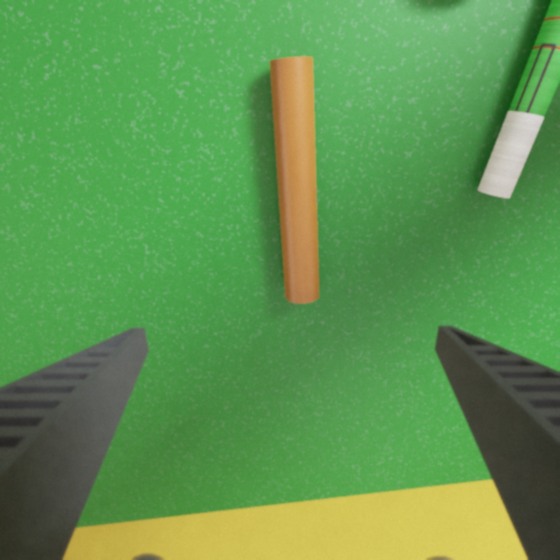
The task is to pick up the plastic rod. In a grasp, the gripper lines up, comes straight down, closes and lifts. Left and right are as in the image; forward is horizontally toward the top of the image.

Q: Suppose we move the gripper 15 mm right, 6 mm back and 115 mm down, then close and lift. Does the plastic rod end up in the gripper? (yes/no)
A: yes

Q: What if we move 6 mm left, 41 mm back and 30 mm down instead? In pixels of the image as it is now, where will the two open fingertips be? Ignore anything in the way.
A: (170, 383) and (379, 382)

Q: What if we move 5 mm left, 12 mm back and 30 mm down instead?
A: (162, 323) and (389, 321)

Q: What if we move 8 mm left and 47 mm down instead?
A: (165, 275) and (376, 273)

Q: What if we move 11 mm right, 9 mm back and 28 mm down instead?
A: (205, 318) and (437, 316)
